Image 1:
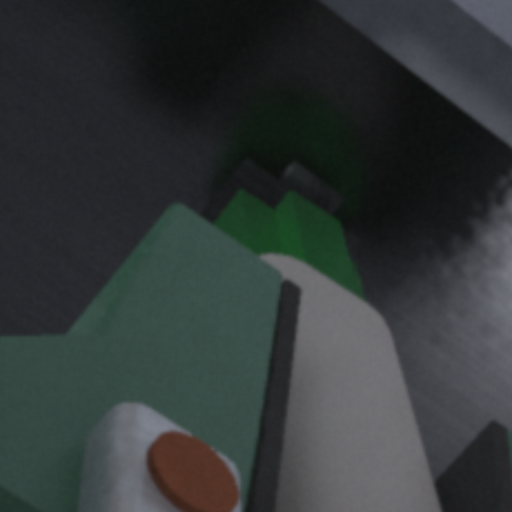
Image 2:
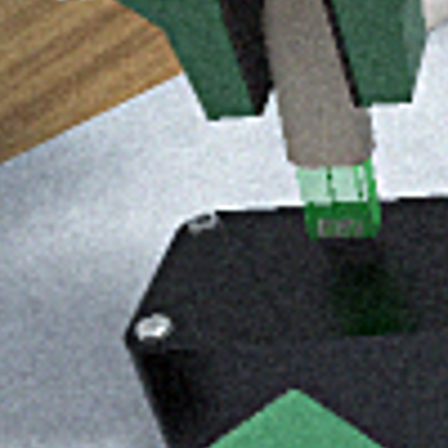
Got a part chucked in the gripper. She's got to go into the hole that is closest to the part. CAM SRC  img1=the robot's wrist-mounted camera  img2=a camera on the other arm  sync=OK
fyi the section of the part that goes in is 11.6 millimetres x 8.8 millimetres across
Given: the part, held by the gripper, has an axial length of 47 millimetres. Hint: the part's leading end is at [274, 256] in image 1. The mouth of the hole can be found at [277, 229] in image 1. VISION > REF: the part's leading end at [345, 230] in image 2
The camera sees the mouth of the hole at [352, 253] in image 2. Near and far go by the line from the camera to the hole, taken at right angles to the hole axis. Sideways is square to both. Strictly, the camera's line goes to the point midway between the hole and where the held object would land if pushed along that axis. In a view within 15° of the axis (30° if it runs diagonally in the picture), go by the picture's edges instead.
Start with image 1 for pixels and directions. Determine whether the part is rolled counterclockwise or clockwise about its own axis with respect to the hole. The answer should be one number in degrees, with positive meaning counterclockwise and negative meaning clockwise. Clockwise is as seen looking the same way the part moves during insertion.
+1
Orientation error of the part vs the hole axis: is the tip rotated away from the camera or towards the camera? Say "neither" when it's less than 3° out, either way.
neither
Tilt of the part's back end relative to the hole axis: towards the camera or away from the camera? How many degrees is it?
towards, 1°
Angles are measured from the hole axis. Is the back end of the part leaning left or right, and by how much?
Right, 5°
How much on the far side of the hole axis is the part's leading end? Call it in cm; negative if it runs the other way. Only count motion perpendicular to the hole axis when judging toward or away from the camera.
+0.01
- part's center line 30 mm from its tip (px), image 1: [304, 454]
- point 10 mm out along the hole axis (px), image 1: [273, 281]
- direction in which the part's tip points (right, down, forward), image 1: [-0.14, -0.26, 0.96]
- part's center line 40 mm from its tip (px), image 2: [308, 18]
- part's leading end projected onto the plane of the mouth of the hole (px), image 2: [352, 253]
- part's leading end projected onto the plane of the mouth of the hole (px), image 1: [276, 231]
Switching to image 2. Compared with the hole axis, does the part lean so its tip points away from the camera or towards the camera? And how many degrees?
towards, 2°
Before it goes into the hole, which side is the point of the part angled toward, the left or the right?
It's angled toward the left.
